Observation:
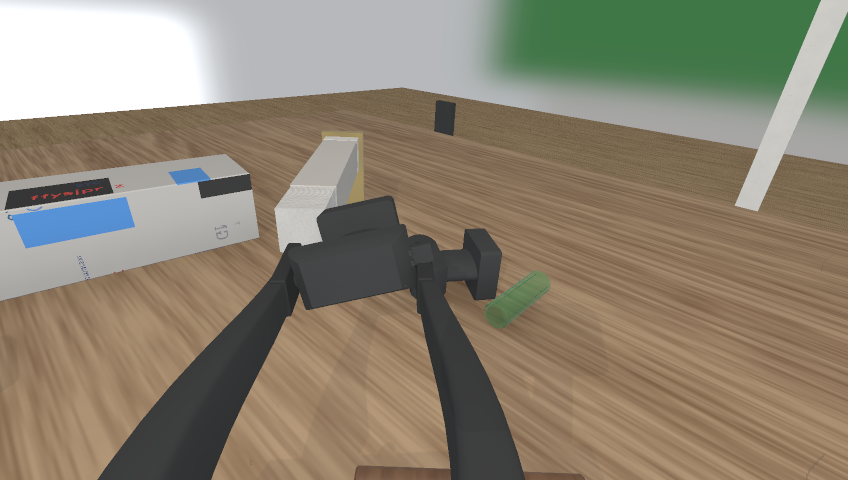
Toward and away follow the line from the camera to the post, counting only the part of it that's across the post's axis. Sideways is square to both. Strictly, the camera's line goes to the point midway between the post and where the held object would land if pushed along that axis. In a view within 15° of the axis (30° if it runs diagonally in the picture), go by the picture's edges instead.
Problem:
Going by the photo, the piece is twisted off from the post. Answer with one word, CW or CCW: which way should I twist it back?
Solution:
CW

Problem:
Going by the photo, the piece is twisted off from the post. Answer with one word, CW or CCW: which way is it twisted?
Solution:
CCW

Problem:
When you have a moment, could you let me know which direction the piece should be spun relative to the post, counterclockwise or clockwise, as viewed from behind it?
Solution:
Clockwise

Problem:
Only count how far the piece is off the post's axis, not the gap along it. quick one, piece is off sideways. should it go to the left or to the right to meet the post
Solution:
to the left

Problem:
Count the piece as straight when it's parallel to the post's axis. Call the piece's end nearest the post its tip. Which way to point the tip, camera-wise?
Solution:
Toward the camera.

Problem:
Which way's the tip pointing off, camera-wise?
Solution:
Away from the camera.

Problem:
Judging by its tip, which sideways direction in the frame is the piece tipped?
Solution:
Right

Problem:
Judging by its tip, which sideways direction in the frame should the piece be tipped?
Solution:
Left

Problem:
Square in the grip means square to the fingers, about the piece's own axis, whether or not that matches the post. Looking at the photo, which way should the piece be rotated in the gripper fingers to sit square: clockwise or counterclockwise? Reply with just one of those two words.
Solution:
clockwise

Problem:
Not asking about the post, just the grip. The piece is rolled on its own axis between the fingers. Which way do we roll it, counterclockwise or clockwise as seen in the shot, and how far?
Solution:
Clockwise, 12.3°

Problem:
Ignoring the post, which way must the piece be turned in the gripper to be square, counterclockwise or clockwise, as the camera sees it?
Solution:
It must be turned clockwise in the gripper.
